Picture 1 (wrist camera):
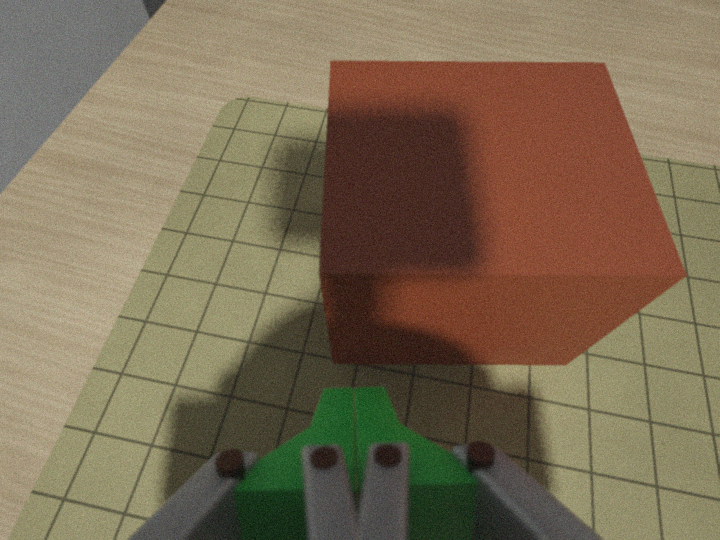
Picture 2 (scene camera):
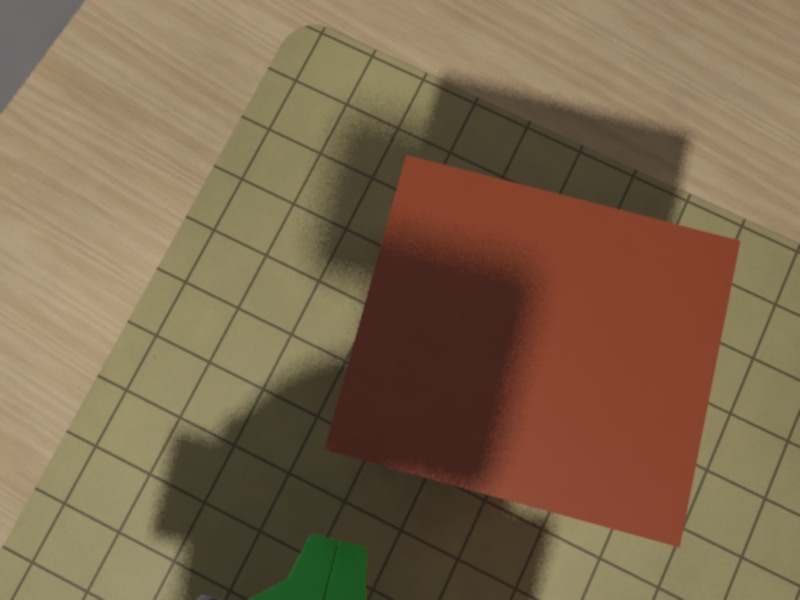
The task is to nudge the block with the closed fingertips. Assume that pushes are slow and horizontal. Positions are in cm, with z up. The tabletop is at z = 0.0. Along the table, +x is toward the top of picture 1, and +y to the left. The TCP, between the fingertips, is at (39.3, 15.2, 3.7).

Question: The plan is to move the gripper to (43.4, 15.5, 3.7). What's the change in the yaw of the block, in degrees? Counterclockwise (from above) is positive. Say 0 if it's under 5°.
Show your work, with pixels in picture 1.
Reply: The push goes from (355, 432) to (343, 265).
In picture 1, it goes mostly up.
The center of mass is at (457, 225). Projected to the push's height, it's at (462, 212).
The push's line passes left of the center of mass.
Pushing up, left of the center of mass, turns it clockwise.
Answer: -19

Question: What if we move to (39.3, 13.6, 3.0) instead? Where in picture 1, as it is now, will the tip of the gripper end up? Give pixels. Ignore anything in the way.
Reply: (426, 436)

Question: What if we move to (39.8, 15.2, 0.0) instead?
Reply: (355, 436)

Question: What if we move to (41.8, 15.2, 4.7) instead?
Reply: (355, 305)

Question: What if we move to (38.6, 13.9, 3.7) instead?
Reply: (414, 466)

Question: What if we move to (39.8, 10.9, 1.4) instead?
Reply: (517, 427)
